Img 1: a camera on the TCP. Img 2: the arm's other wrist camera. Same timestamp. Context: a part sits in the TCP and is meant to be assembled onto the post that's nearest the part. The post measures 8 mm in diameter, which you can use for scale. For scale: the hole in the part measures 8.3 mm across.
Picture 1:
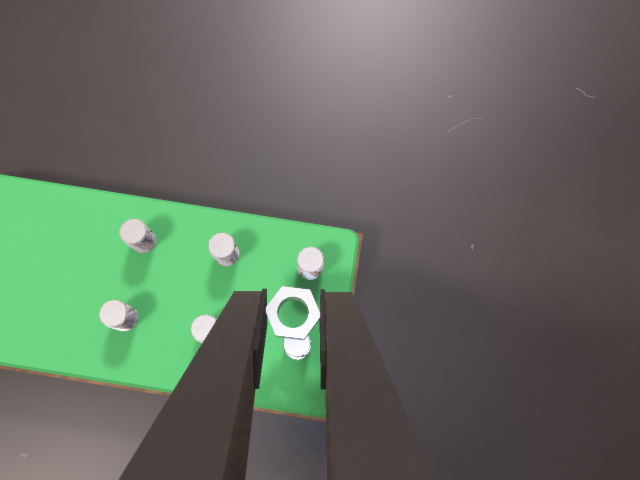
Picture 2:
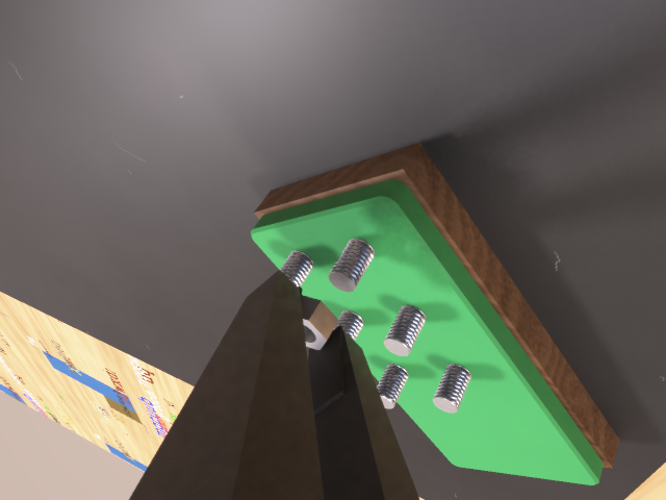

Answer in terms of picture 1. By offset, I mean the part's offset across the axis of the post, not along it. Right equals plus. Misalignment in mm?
-0.8 mm
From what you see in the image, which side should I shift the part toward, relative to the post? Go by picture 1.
The right
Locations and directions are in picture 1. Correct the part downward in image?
Yes
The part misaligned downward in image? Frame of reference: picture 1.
No
